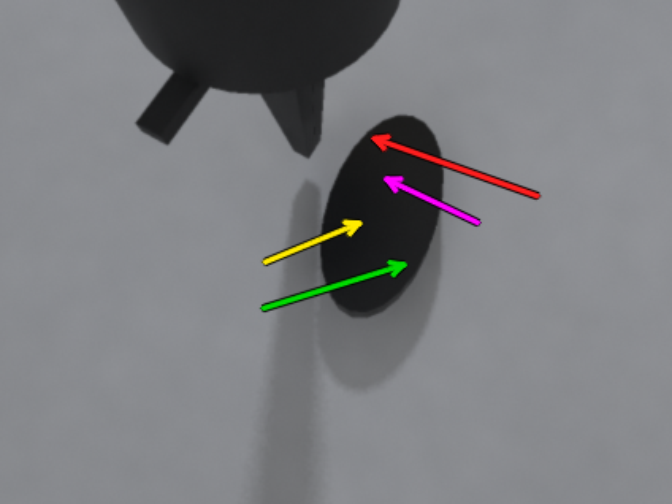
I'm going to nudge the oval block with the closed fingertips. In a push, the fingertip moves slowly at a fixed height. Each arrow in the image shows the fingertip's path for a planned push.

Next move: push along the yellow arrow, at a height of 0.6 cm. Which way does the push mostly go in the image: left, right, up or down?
right

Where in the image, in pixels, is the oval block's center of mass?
(382, 213)

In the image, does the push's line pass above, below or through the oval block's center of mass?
Through it

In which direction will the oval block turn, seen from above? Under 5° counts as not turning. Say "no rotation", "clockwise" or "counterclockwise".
no rotation
